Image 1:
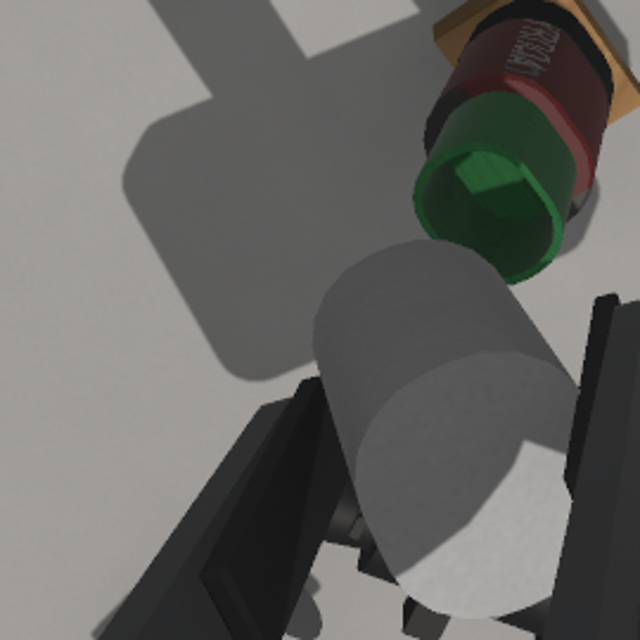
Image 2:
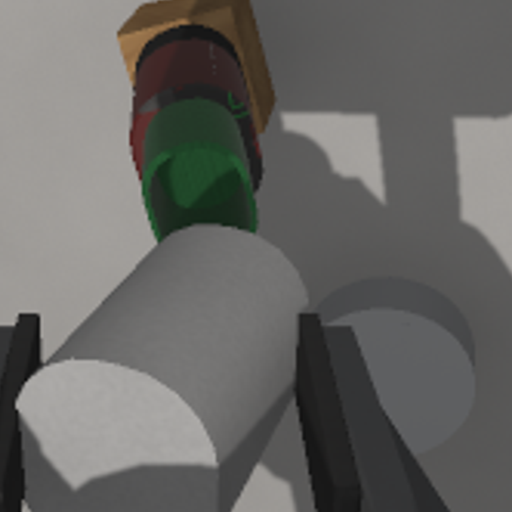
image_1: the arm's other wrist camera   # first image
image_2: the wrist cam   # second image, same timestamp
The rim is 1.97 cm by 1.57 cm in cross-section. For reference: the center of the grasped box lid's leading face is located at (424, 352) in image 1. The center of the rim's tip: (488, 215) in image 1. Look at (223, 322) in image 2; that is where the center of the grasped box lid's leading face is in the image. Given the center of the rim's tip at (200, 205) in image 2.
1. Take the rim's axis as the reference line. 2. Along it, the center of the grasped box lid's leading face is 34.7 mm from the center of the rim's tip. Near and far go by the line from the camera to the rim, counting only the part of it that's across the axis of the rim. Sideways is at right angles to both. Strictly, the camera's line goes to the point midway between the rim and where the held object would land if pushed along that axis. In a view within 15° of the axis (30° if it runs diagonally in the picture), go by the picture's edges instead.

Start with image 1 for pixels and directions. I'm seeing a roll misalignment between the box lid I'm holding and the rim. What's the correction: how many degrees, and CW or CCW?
15.6° CCW
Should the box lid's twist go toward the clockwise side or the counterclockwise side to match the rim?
counterclockwise
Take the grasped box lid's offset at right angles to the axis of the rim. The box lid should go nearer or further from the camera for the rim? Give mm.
Nearer, 1 mm.
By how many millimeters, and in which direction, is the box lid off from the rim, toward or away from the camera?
1 mm away from the camera
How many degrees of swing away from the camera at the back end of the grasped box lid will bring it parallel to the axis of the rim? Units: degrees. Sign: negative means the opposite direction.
+13.2
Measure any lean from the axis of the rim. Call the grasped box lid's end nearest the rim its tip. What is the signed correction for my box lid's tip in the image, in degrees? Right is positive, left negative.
16.8°
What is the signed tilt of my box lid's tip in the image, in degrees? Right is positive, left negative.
-16.8°
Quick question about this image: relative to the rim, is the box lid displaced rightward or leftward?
It's displaced leftward.
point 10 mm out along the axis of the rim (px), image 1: (476, 248)
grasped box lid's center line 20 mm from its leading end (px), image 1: (463, 430)
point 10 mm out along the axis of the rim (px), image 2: (202, 234)
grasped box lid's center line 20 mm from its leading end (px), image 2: (160, 410)
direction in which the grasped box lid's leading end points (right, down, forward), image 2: [0.37, -0.34, 0.86]
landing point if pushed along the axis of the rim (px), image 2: (212, 204)
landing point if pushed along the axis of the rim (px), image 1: (475, 220)
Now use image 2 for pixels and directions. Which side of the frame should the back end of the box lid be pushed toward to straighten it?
Right
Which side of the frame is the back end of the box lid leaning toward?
Left
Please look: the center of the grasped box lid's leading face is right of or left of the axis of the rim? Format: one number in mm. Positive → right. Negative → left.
+2
